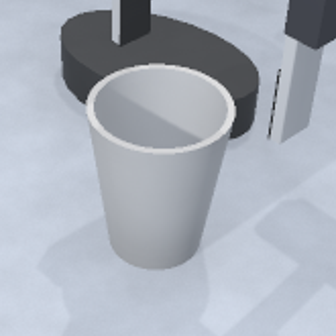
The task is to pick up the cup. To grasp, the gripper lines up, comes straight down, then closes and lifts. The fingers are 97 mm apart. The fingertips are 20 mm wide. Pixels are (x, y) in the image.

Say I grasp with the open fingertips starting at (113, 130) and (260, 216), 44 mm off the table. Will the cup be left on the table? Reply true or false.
false
